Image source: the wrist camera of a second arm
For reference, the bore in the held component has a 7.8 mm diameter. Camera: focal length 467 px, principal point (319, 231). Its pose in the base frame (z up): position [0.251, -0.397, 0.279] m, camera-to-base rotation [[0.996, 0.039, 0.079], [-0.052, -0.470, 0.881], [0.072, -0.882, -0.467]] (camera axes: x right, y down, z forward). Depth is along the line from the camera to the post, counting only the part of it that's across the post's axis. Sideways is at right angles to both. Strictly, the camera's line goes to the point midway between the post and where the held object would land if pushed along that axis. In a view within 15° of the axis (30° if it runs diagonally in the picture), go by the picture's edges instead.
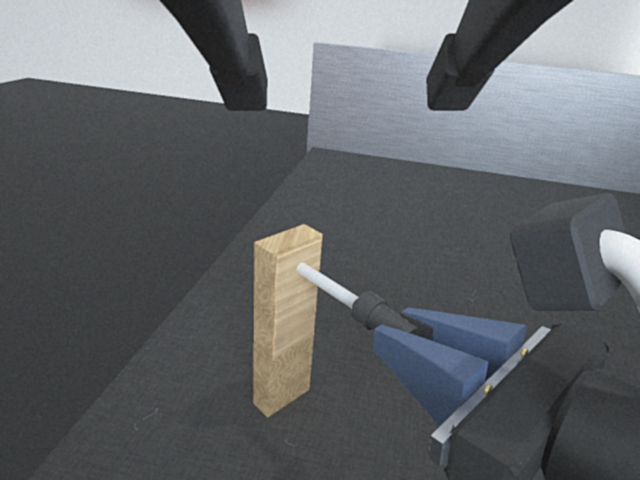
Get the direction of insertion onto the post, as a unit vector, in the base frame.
[-0.65, 0.76, 0.00]
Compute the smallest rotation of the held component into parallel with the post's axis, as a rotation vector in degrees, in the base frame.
[-2, -2, 2]
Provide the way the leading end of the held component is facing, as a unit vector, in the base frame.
[-0.63, 0.78, 0.05]
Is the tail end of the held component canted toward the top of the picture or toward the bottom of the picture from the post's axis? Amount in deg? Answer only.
3 degrees down
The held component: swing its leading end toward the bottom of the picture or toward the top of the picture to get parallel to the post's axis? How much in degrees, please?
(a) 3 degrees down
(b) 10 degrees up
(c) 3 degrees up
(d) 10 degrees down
a
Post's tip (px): (356, 303)
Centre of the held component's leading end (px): (362, 304)
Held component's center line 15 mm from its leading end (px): (382, 319)
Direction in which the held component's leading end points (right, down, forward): [-0.66, -0.44, 0.61]
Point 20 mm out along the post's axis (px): (383, 321)
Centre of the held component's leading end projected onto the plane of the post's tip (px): (356, 301)
